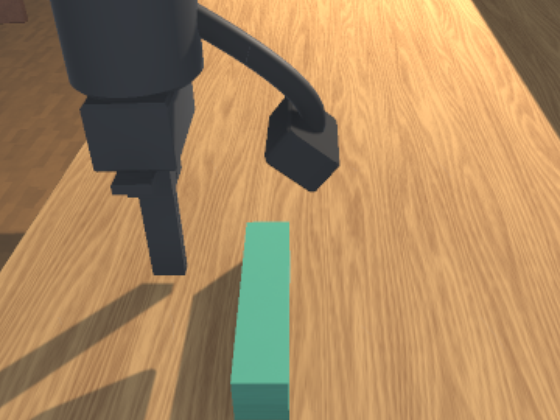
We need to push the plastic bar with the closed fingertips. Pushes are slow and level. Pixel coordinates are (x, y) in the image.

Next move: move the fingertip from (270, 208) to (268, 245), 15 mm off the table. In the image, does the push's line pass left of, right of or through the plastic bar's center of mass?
Through it

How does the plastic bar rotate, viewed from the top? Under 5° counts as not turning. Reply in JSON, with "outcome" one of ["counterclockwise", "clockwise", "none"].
{"outcome": "none"}
